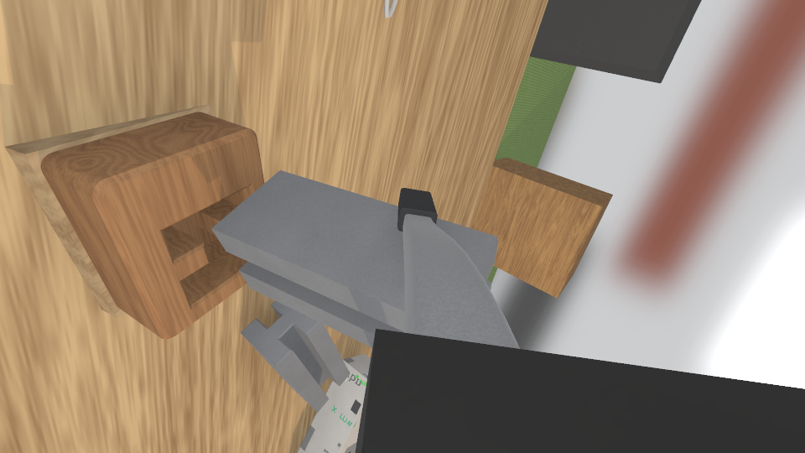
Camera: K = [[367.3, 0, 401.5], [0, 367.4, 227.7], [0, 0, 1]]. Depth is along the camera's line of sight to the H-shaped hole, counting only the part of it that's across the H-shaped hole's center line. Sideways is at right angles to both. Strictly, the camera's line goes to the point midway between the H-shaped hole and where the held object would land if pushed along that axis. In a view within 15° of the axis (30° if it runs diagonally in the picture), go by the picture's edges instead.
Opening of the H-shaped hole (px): (222, 245)
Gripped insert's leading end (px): (263, 229)
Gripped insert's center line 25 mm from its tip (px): (314, 249)
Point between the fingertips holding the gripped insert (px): (401, 268)
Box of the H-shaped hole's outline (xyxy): [164, 190, 264, 299]
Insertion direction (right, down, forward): [-0.87, -0.34, 0.36]
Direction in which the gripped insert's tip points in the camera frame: [-0.88, -0.29, 0.38]
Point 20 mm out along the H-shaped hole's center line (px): (260, 265)
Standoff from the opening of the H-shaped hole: 9.6 mm
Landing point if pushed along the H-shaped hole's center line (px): (245, 221)
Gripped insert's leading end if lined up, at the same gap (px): (240, 254)

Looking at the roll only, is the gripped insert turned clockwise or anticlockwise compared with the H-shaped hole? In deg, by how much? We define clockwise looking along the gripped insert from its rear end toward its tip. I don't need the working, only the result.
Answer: 13° anticlockwise

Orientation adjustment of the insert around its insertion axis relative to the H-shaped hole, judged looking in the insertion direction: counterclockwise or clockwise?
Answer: clockwise

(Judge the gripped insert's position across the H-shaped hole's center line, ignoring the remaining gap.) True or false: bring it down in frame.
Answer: True

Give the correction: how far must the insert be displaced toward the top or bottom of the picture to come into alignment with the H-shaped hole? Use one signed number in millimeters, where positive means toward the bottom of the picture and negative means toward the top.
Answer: +12.2 mm

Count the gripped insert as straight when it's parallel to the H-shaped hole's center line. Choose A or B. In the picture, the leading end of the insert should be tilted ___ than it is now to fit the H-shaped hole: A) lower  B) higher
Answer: B

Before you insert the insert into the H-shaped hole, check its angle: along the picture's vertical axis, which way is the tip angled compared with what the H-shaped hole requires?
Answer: Down

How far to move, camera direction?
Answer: 3.8 mm toward the camera.

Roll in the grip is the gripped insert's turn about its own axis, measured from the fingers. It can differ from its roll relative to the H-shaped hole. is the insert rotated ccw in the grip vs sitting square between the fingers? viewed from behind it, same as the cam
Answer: yes

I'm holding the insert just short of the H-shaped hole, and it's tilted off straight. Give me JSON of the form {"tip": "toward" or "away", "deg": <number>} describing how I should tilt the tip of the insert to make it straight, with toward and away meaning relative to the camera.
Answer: {"tip": "toward", "deg": 2}

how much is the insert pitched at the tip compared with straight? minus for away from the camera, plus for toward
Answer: -2°

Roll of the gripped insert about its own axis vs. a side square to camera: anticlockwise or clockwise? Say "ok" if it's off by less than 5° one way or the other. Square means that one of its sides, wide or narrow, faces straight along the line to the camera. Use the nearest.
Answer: Clockwise
